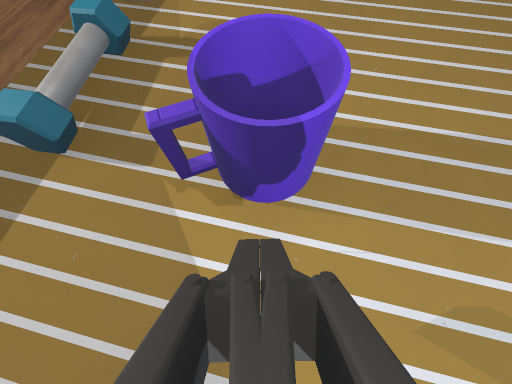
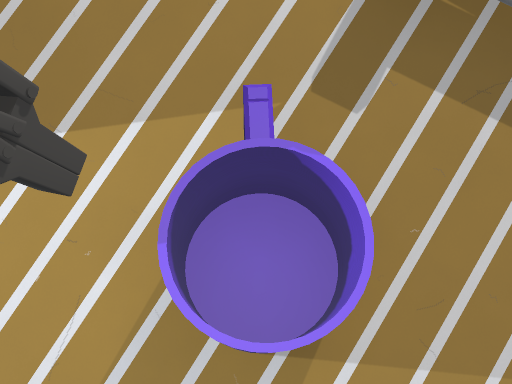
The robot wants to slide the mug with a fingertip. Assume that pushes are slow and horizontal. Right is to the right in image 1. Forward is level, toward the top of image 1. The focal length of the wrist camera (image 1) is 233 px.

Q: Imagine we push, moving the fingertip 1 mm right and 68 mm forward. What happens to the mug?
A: It slides along with almost no turn.
